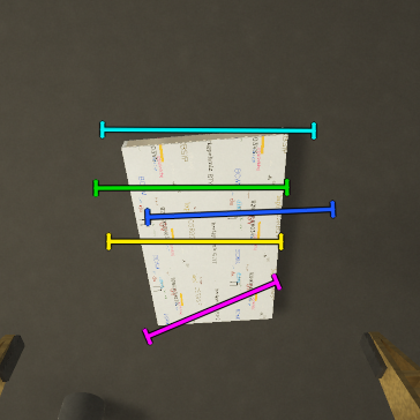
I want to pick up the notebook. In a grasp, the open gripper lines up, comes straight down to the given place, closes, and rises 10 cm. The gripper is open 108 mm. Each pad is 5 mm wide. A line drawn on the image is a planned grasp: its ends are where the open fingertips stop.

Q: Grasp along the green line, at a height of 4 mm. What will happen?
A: It's held firmly, and lifts cleanly.
